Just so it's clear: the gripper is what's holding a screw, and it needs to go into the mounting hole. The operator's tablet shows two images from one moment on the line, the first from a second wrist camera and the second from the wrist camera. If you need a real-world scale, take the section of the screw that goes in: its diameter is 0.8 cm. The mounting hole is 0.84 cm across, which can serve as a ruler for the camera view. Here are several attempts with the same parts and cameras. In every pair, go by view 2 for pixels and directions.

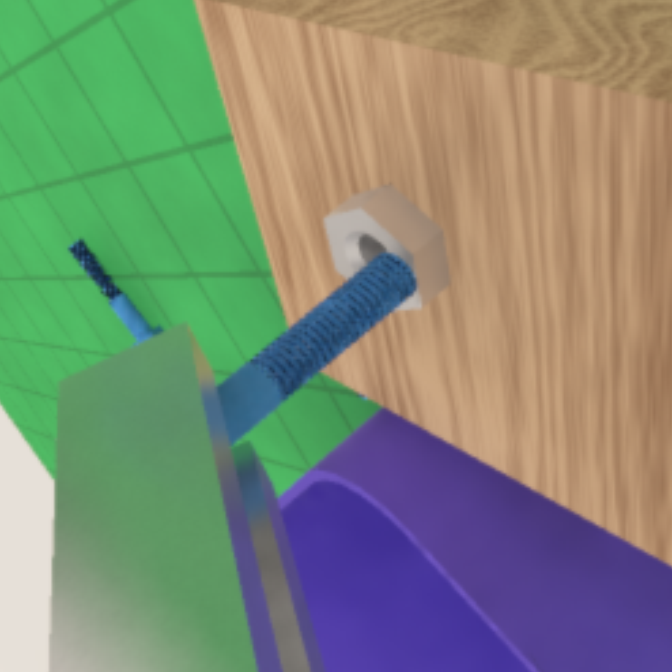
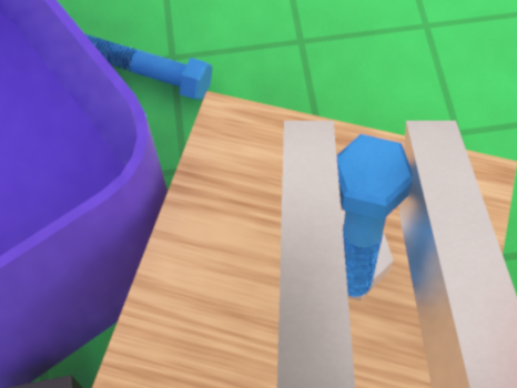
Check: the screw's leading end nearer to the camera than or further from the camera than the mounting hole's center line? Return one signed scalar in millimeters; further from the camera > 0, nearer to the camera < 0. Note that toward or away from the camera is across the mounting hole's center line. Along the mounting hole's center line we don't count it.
-8.5

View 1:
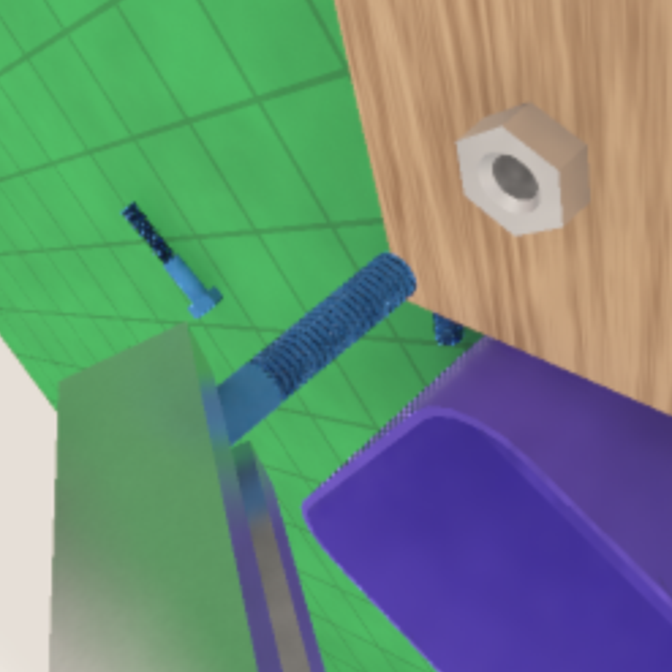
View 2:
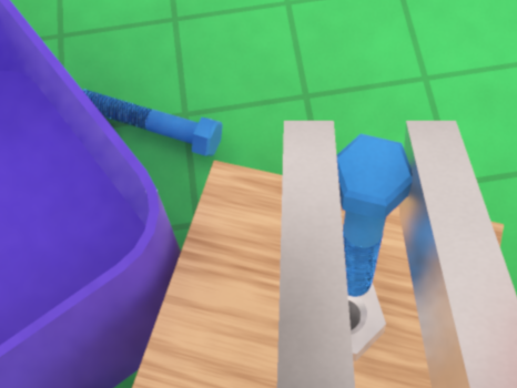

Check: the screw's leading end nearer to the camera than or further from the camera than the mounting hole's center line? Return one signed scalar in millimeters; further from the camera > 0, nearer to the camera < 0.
-1.0

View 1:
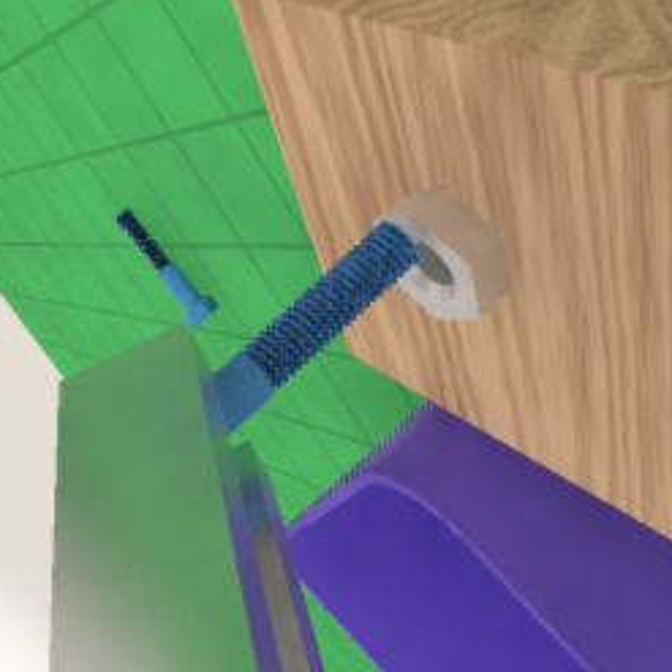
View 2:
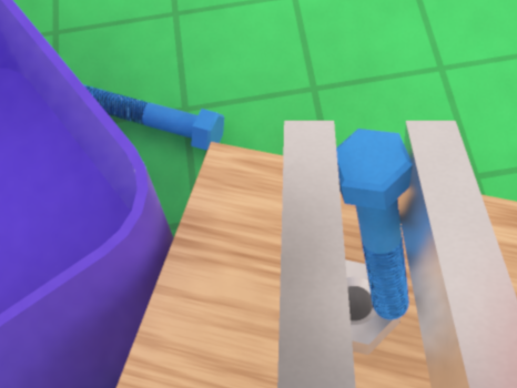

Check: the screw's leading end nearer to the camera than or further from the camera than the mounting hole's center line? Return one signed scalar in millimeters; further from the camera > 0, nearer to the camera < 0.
-1.7

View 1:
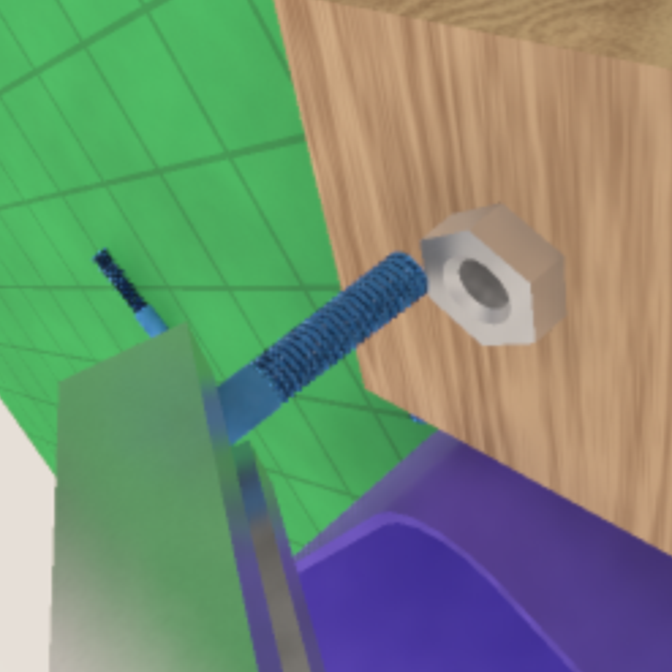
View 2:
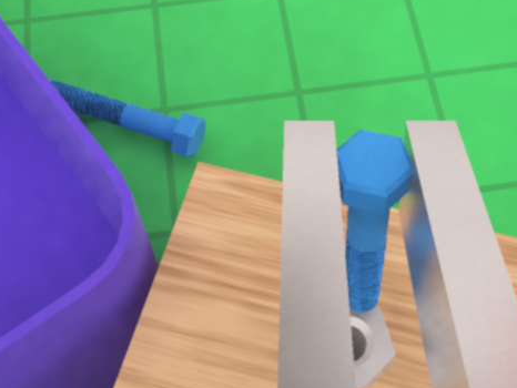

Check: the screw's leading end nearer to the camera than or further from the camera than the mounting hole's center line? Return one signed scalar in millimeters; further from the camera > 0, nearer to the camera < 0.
9.9
